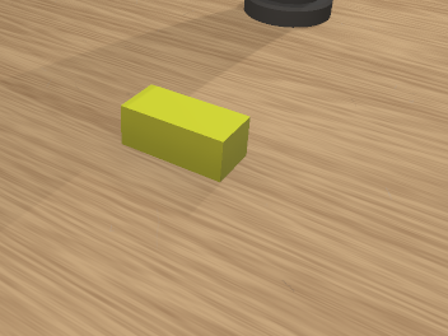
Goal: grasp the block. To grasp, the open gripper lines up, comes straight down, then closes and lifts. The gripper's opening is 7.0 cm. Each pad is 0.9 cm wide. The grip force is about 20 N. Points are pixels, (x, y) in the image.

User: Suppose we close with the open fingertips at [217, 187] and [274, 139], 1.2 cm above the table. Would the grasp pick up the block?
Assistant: No
